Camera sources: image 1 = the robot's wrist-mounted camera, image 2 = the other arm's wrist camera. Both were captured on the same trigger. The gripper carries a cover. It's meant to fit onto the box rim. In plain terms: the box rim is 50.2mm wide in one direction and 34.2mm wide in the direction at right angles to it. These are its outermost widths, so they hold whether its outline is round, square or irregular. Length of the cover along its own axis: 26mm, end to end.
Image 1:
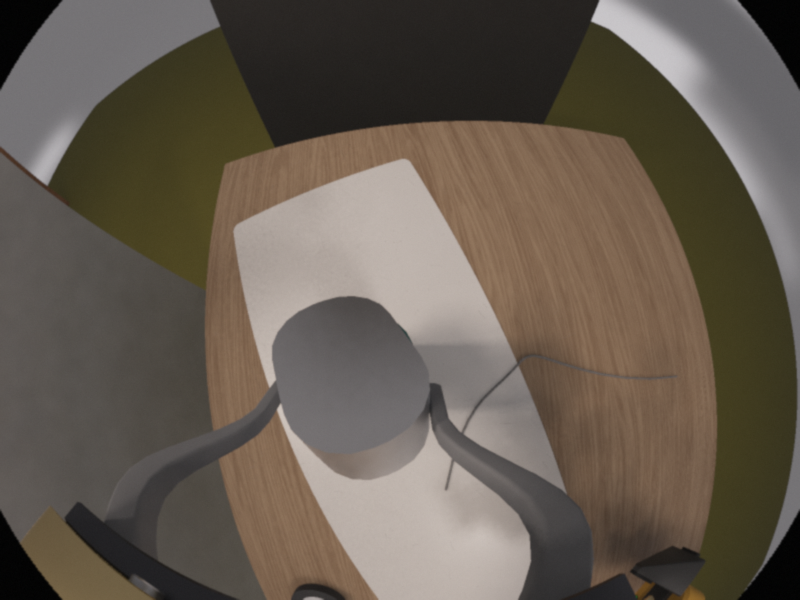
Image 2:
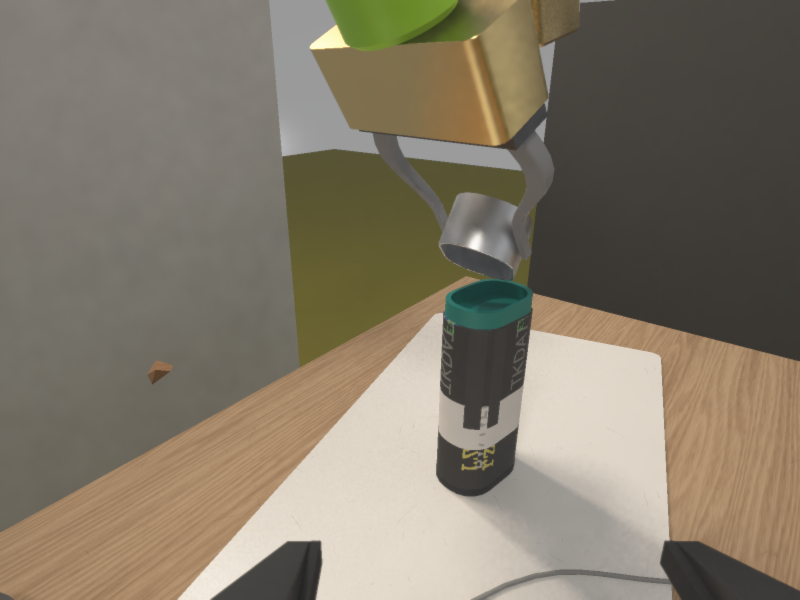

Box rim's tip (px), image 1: (372, 376)
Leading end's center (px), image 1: (358, 403)
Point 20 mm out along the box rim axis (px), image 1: (366, 376)
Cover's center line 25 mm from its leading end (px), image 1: (341, 359)
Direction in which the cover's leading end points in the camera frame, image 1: [0.08, 0.76, 0.64]
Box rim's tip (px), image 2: (489, 294)
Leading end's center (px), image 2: (476, 262)
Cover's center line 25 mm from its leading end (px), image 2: (494, 217)
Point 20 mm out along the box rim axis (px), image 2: (492, 258)
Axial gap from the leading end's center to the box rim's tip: 19.3 mm
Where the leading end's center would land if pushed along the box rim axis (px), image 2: (474, 298)
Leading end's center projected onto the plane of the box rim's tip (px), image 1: (365, 399)

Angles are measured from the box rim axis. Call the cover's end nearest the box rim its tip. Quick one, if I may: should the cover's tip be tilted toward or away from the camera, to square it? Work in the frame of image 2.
Away

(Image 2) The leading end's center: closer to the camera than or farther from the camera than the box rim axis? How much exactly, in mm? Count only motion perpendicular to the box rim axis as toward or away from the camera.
Closer, 6.1 mm

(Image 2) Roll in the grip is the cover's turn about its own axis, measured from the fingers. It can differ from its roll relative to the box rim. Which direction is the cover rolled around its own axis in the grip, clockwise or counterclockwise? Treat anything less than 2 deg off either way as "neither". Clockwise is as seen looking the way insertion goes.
Counterclockwise

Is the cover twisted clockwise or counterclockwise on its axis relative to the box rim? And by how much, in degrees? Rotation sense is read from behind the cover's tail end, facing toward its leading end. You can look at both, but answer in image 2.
Counterclockwise, 28 deg

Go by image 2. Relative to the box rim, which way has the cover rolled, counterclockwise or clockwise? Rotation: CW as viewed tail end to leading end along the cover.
Counterclockwise

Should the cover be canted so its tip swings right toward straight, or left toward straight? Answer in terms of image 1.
Left

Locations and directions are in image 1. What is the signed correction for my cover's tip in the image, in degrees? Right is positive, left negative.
-4°
